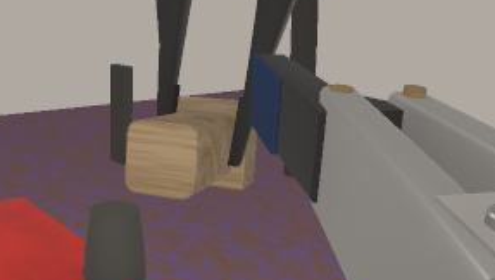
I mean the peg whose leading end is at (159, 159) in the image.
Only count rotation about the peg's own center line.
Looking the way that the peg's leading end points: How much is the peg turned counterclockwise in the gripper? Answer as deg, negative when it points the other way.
-6
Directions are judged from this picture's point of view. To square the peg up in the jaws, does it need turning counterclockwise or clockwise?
Clockwise
